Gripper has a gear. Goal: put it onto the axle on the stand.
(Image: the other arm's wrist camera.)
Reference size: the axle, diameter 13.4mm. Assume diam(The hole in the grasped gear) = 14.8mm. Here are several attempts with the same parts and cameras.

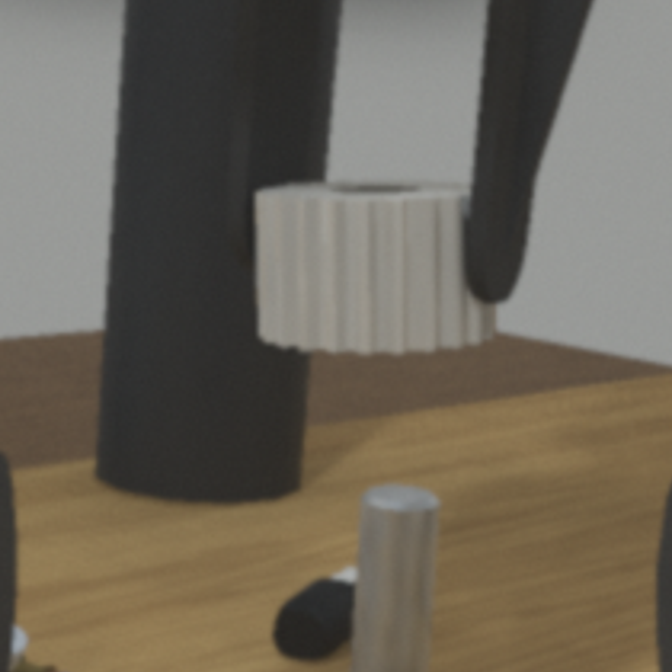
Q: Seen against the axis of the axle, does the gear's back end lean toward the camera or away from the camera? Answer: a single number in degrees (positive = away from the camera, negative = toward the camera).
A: -1

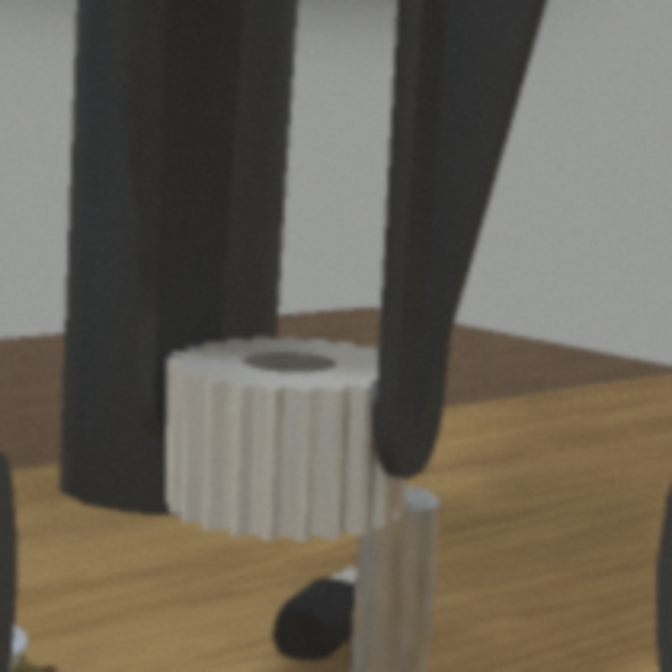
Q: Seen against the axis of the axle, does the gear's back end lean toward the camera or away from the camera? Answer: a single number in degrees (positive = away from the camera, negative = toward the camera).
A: -3

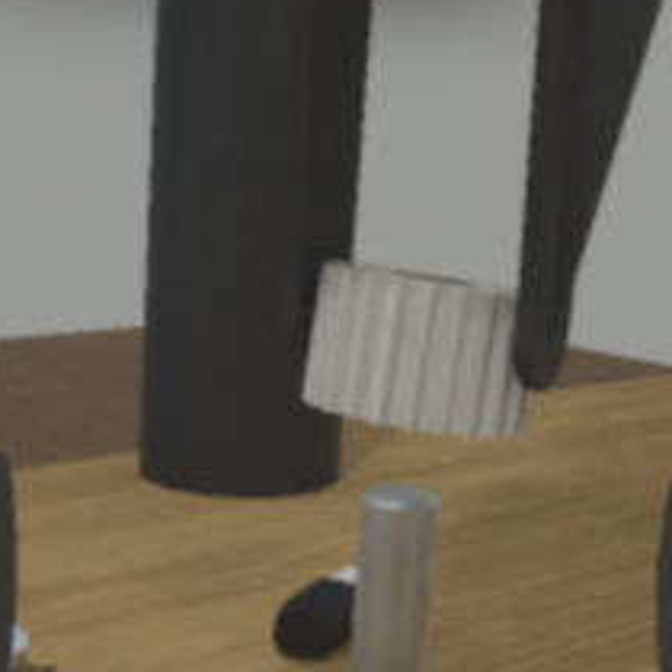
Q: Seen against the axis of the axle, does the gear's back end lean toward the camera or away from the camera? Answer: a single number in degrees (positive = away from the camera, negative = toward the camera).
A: 3

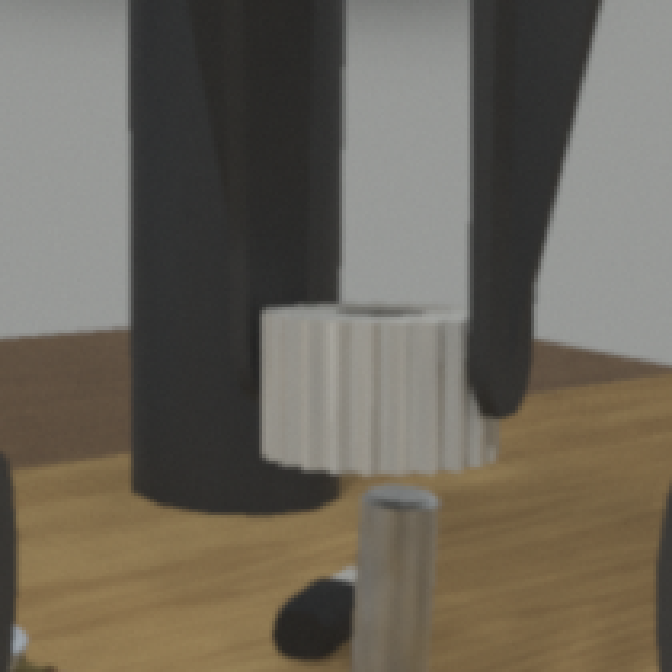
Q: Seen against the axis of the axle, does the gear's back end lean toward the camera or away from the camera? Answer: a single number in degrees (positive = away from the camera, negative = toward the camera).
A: 3

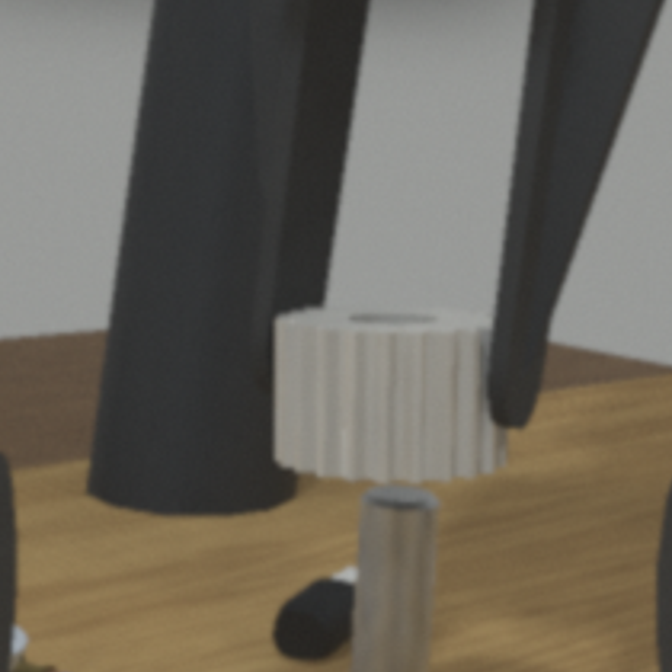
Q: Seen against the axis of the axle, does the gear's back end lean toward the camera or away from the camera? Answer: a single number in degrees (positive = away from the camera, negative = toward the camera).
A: 2

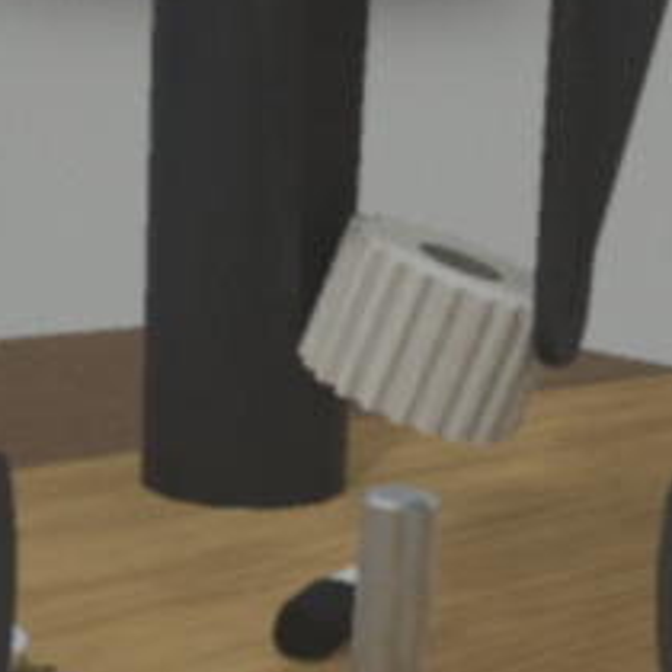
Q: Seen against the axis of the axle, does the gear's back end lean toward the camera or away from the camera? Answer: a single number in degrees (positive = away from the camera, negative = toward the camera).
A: -6

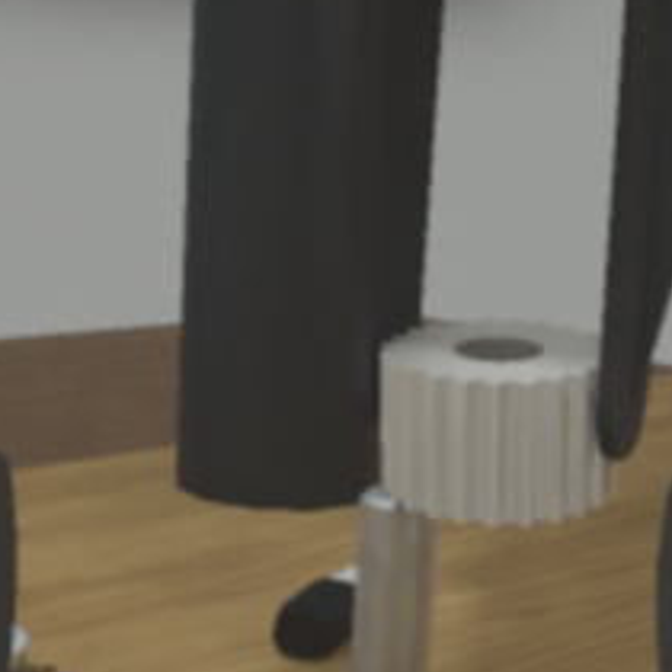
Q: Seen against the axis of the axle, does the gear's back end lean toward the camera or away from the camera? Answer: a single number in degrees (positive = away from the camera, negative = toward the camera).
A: -7

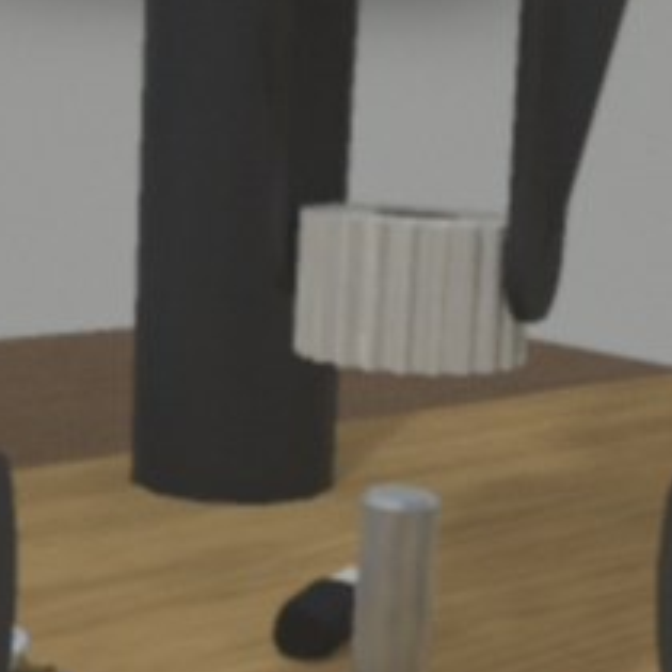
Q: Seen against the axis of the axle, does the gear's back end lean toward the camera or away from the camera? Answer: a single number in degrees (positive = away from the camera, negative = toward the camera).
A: 0
